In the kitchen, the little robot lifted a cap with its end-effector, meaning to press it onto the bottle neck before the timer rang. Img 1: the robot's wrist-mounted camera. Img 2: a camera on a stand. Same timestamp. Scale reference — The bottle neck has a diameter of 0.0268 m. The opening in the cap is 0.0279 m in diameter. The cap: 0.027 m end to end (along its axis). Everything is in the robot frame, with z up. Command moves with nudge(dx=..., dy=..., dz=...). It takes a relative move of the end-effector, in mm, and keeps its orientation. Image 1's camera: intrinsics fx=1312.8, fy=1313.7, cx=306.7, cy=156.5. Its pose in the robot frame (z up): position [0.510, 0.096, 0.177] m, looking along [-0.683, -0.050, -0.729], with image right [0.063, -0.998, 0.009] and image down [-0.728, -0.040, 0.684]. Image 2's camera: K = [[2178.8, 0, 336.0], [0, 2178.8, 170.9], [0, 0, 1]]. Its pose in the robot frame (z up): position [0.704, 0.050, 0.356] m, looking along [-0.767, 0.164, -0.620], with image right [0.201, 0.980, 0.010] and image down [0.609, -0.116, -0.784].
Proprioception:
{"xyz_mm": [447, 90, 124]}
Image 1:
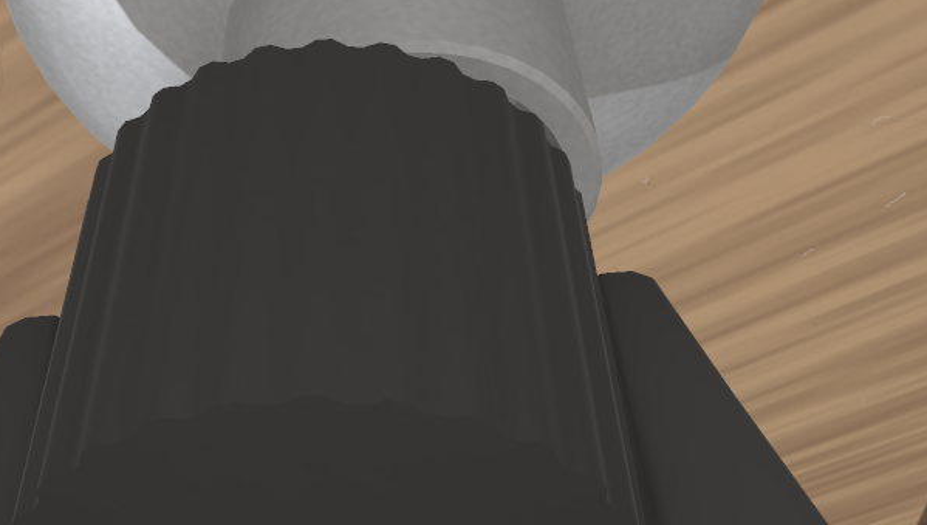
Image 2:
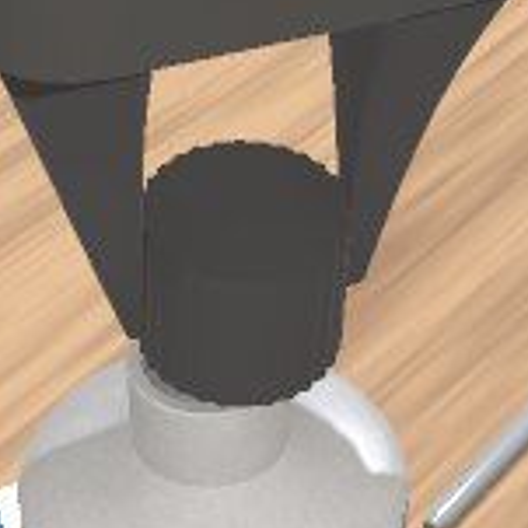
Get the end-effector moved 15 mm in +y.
nudge(dx=0, dy=15, dz=0)
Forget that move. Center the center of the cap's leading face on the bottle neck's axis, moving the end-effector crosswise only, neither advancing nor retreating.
nudge(dx=1, dy=-5, dz=0)
